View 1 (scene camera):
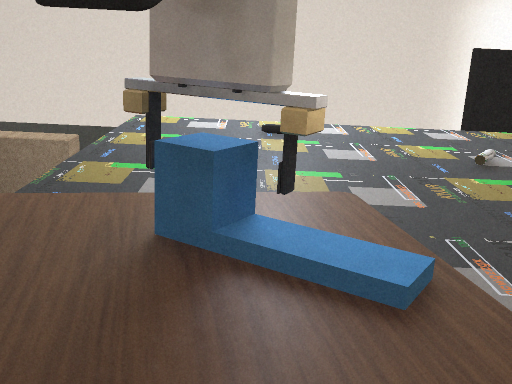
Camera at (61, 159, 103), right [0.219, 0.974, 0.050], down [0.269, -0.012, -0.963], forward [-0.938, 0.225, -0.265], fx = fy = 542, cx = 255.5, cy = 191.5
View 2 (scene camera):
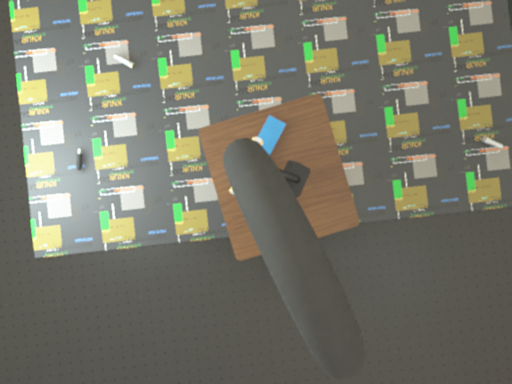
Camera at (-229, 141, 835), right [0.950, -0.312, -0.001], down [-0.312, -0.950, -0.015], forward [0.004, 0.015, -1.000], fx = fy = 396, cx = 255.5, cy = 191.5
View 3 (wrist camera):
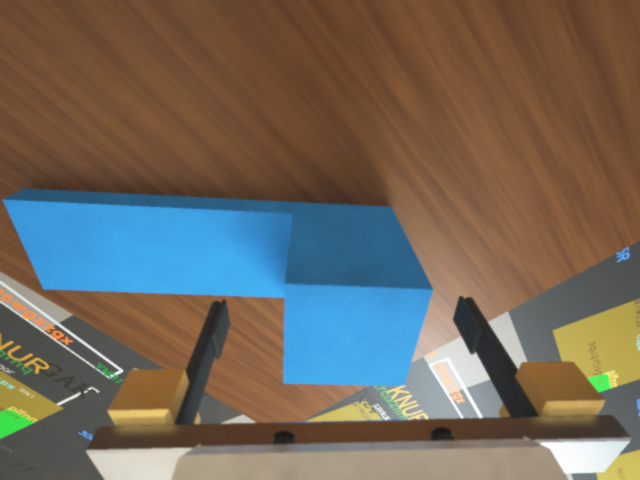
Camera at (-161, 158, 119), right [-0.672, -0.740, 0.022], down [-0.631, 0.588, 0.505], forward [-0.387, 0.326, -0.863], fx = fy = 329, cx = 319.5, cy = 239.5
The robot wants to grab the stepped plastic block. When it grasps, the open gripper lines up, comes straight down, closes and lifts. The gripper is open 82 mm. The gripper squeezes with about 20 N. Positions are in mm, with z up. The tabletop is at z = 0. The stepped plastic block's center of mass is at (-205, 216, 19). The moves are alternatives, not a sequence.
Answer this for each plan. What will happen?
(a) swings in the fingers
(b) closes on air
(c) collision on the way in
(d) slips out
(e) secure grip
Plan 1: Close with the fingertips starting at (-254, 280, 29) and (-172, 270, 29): b
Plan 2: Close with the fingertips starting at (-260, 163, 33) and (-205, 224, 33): e
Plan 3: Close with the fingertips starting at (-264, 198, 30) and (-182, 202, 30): e
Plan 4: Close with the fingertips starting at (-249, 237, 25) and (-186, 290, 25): b
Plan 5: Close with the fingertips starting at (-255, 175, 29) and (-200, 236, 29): e
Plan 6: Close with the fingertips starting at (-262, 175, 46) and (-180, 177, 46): d
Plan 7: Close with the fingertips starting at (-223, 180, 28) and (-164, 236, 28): c
